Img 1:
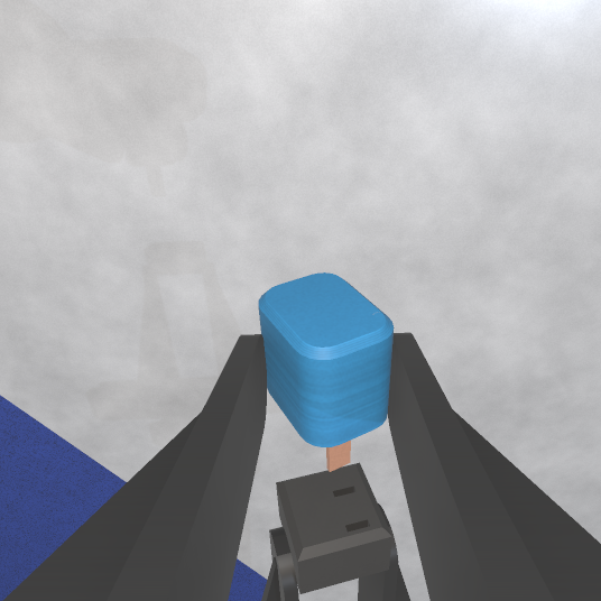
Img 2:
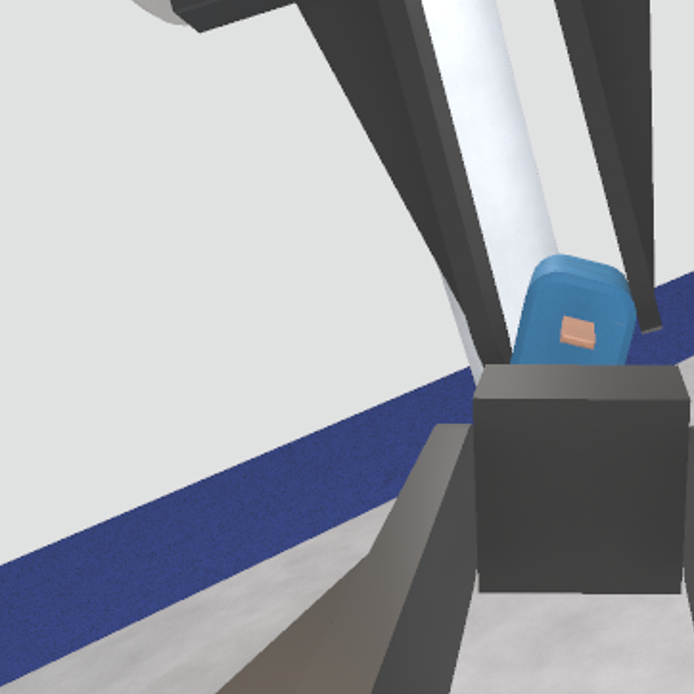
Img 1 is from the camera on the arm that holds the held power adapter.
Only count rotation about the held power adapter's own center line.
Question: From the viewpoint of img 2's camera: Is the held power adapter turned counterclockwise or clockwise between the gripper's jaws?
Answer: Clockwise
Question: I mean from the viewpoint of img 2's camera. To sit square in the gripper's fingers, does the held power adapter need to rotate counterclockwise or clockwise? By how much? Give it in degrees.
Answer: Counterclockwise, 29 degrees
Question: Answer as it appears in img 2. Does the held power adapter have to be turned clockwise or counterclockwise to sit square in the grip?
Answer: Counterclockwise
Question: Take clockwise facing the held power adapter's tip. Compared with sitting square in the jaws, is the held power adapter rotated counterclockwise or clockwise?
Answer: Clockwise
